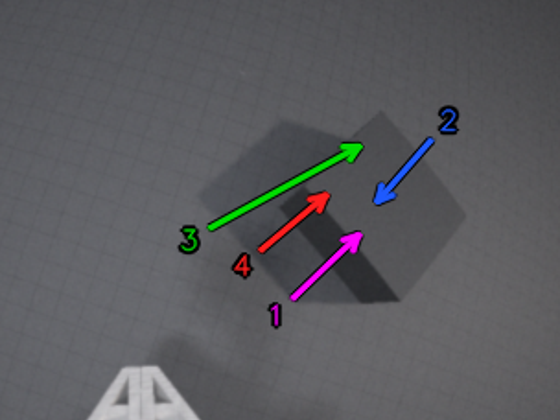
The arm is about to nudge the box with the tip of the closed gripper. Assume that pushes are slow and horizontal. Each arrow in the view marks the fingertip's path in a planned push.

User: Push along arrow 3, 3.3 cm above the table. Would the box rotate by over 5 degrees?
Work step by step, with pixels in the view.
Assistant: The push goes from (210, 227) to (359, 146).
In the view, it goes mostly right.
The center of mass is at (374, 210). Projected to the push's height, it's at (388, 203).
The push's line passes above the center of mass.
Pushing right, above the center of mass, turns it clockwise.
Answer: Yes.
